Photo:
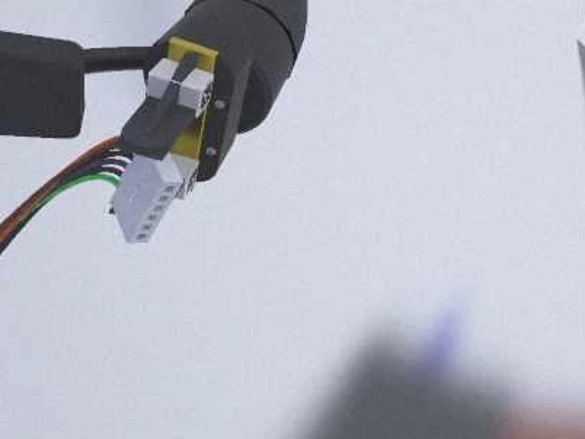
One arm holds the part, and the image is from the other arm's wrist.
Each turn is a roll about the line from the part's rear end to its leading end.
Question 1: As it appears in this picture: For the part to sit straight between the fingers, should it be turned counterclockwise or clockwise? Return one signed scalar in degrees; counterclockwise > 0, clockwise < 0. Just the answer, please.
16.7
